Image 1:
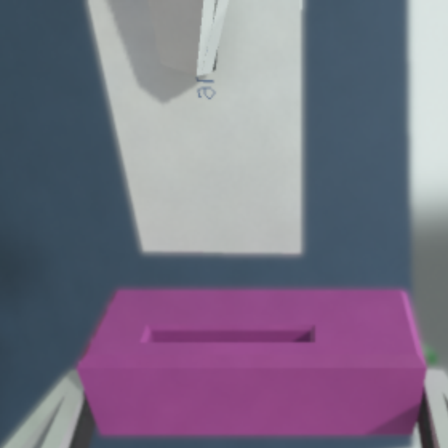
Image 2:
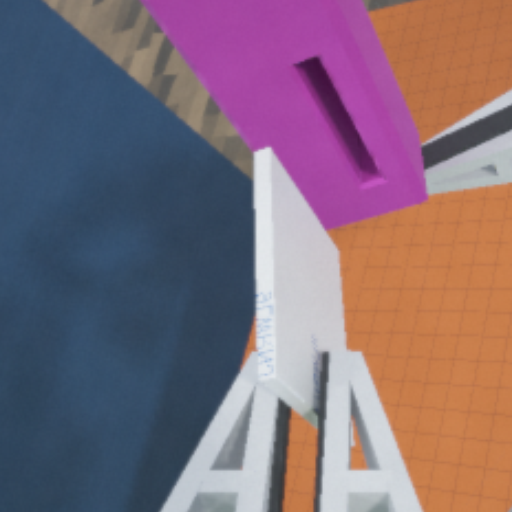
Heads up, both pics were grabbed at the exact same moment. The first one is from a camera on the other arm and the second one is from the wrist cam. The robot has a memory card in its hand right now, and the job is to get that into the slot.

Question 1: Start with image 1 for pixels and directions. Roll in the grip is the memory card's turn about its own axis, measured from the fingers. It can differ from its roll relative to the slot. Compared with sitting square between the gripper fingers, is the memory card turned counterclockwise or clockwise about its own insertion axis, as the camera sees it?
Counterclockwise

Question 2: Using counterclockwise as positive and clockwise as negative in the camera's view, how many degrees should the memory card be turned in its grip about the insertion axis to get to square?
-18°

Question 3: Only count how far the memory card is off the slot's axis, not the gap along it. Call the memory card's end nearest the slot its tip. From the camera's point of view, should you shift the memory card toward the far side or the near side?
The near side

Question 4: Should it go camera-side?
Yes.
